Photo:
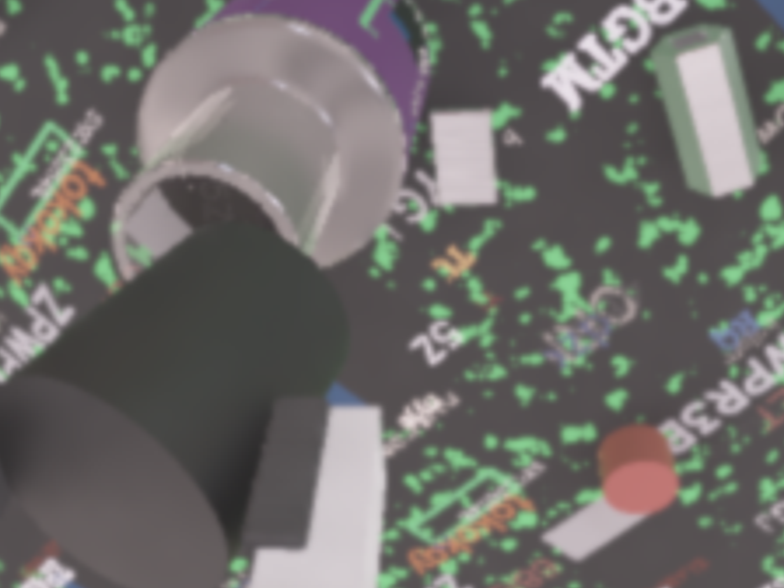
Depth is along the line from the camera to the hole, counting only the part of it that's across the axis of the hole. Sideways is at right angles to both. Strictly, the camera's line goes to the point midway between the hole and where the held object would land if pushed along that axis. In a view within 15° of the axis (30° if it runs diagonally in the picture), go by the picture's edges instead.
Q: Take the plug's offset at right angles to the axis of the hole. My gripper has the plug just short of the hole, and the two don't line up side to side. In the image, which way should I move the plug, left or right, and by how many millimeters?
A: Left, 11.6 mm
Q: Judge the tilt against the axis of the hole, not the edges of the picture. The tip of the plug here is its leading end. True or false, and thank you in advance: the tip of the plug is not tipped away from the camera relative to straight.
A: True
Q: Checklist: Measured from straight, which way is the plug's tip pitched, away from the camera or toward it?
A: The tip is pitched 8° toward the camera.
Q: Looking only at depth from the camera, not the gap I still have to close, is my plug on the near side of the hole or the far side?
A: It's on the near side.
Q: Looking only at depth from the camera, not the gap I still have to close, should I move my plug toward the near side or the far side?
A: Toward the far side.
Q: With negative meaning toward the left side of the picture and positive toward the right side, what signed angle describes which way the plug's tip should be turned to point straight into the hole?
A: -11°
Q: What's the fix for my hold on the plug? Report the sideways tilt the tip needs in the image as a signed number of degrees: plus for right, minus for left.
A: -11°
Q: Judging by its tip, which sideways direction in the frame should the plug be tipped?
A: Left
